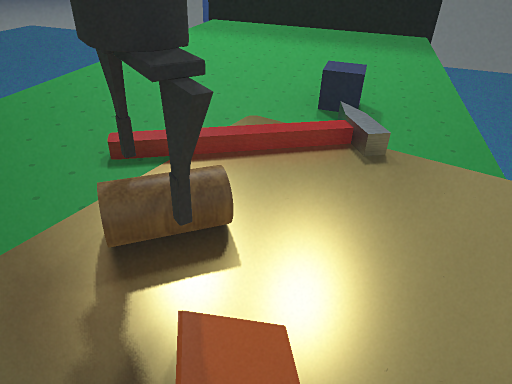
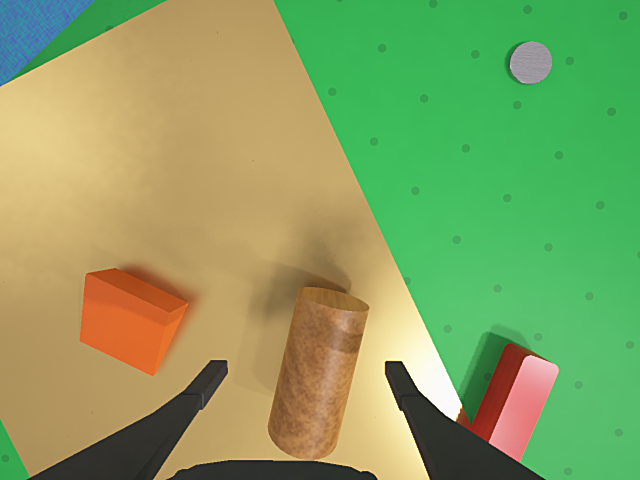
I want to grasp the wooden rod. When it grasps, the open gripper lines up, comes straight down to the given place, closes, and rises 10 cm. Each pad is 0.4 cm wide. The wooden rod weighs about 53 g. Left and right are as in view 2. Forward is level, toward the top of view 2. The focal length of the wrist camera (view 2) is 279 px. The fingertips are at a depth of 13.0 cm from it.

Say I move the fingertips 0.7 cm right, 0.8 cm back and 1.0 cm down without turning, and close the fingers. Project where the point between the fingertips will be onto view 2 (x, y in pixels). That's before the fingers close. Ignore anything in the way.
[321, 373]

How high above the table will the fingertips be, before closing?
3.0 cm

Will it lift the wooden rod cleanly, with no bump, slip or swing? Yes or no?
No
